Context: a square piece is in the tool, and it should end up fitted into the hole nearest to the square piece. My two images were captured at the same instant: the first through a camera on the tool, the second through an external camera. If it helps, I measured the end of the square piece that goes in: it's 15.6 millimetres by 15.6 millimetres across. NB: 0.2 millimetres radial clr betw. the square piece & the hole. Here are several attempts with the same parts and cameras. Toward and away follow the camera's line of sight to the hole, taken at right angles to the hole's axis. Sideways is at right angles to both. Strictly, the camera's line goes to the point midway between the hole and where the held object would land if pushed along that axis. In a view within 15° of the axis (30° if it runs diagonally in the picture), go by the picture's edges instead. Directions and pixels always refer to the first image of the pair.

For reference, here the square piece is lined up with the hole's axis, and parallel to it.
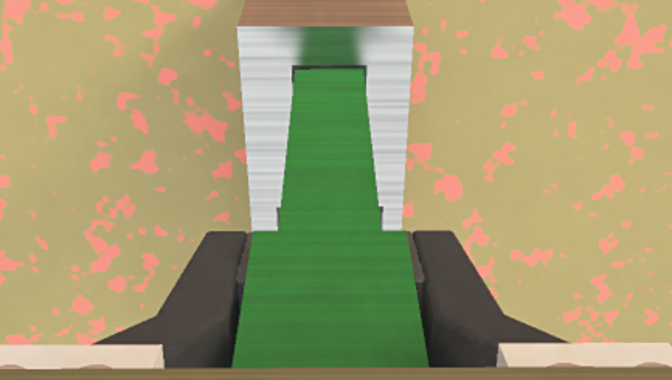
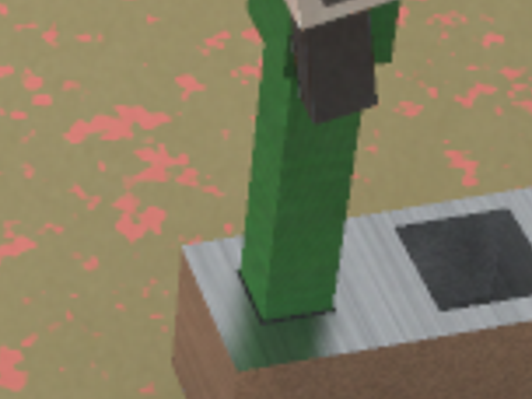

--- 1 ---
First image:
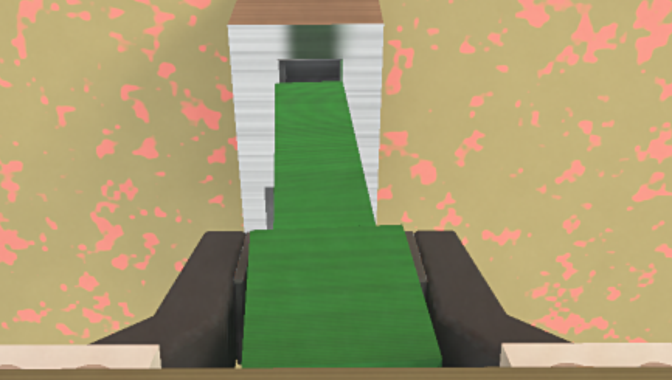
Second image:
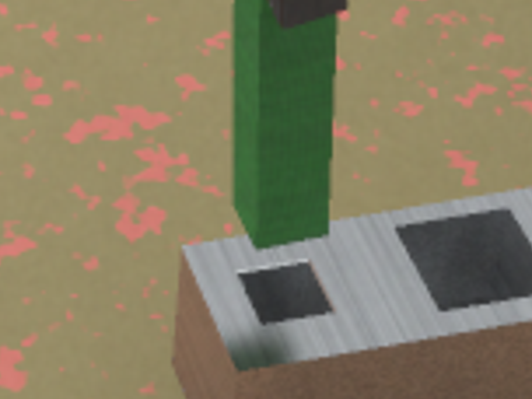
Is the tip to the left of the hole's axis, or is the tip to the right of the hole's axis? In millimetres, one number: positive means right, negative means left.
0.1
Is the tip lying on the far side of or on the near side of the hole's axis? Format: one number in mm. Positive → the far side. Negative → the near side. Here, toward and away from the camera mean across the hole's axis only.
-3.2

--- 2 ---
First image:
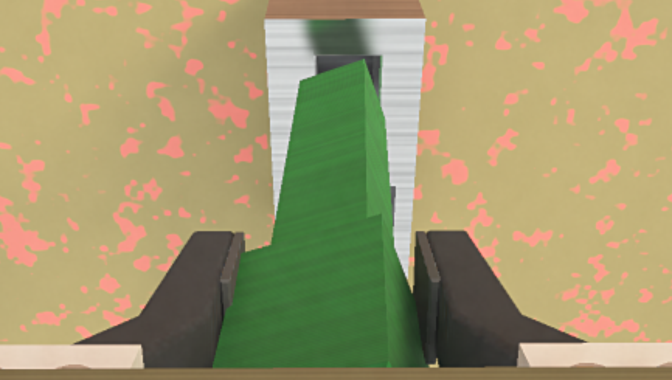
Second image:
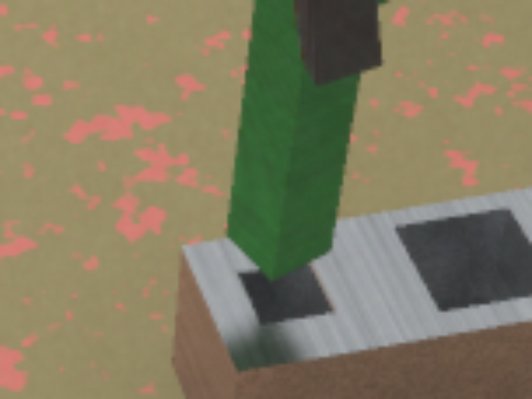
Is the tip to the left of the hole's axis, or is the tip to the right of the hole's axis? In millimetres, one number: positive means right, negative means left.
-1.3
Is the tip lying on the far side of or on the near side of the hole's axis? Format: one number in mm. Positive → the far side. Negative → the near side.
-3.8

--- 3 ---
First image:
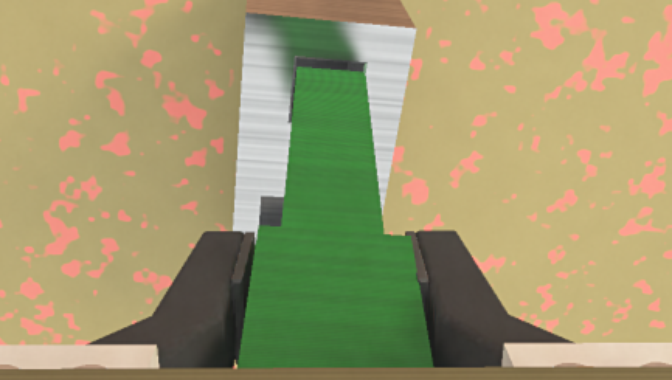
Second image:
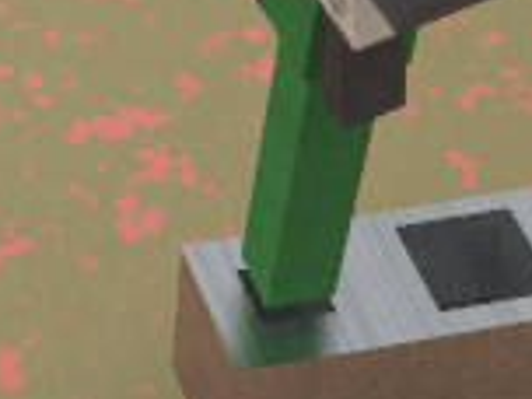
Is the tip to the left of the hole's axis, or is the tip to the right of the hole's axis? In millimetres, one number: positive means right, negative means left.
0.0
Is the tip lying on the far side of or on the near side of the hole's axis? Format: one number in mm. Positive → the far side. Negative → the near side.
-0.1

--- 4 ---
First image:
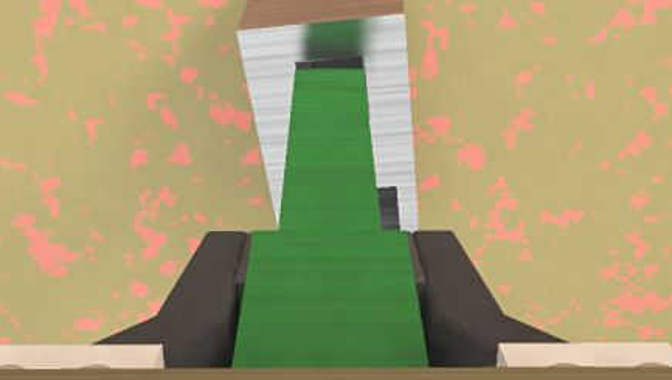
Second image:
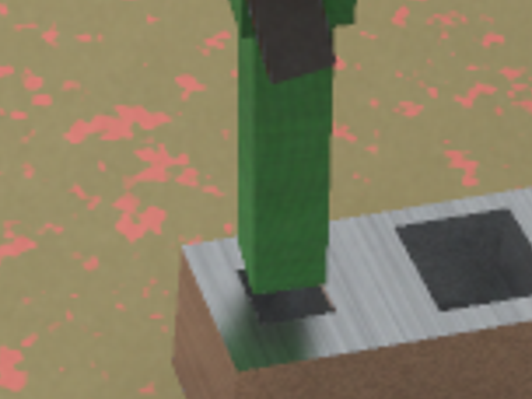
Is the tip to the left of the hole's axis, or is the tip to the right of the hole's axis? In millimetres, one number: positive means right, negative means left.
-0.4
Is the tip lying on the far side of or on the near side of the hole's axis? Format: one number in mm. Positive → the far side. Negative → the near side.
-1.5

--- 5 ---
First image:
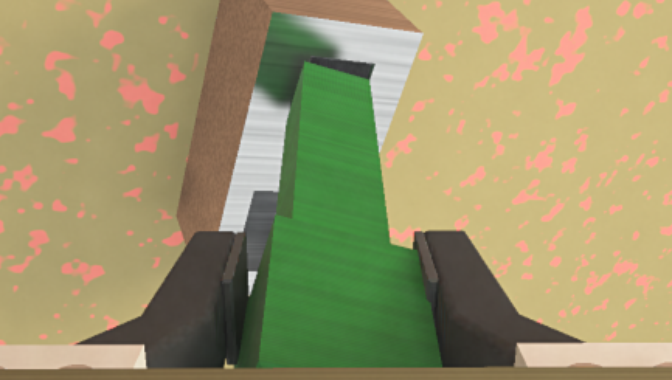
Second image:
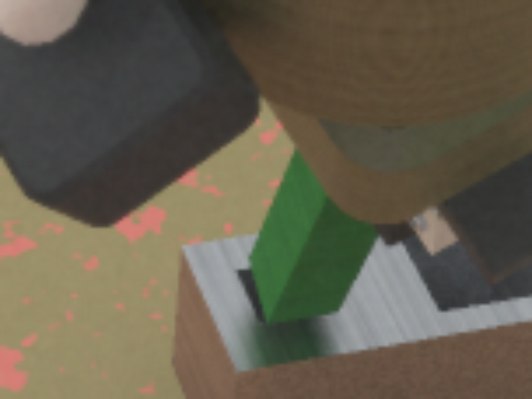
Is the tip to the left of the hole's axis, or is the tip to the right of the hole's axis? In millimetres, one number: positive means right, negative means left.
-2.4
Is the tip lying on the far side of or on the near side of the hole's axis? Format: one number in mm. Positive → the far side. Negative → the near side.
-3.2
